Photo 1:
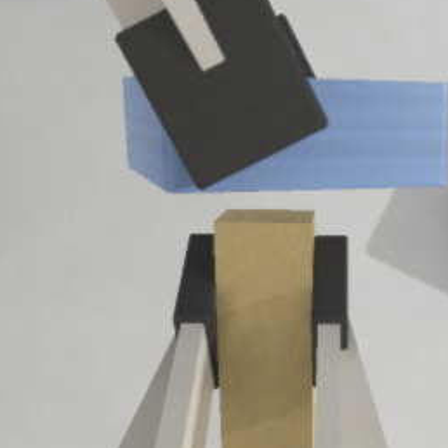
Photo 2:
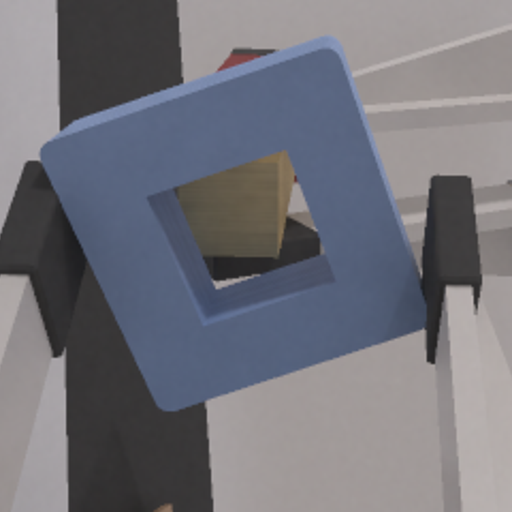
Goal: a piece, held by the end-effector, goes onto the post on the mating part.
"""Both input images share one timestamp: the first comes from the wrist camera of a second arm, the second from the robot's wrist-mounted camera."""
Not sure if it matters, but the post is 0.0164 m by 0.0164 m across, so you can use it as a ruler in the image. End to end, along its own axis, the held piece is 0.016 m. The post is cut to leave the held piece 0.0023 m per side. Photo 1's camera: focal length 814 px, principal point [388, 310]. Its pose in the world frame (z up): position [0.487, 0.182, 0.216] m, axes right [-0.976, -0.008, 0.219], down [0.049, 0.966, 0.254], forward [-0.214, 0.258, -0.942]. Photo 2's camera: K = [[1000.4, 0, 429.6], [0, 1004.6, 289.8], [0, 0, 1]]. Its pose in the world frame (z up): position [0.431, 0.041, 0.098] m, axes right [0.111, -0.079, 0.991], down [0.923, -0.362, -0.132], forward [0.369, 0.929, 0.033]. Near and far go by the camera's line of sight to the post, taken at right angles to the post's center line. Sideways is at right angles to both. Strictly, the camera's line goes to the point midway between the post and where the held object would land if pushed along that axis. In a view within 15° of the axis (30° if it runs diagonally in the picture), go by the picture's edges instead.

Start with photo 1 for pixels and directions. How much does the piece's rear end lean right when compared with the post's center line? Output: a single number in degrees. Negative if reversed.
0
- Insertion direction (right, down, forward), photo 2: [-0.08, -0.35, 0.93]
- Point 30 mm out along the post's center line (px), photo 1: [264, 38]
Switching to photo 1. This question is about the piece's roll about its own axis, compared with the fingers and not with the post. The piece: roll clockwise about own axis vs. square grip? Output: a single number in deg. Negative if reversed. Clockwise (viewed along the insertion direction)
-21
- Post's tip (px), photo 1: [267, 215]
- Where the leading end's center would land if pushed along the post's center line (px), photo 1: [277, 219]
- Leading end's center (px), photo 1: [276, 175]
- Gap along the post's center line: 7 mm
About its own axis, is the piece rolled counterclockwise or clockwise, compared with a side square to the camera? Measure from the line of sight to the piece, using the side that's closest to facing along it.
Counterclockwise
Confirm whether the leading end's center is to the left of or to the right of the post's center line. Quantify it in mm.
Right, 2 mm
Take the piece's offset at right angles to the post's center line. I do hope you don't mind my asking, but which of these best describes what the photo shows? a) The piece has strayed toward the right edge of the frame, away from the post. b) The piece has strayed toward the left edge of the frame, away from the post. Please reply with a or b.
a
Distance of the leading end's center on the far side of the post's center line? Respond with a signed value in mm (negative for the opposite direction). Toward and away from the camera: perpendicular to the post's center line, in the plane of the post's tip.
-5
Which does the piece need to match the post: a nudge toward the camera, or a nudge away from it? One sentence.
It needs a nudge away from the camera.
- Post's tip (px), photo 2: [228, 209]
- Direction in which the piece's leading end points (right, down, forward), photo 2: [-0.08, -0.35, 0.93]
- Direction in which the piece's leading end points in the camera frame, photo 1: [-0.02, 0.97, 0.25]
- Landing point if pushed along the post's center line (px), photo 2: [257, 198]
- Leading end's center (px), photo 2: [253, 210]
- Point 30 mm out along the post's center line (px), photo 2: [204, 269]
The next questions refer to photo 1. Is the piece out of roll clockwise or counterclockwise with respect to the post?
Counterclockwise
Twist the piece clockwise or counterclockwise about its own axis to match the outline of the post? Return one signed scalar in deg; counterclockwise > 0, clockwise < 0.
-21
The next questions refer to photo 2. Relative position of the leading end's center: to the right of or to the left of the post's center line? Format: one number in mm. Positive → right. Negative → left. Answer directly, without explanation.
4
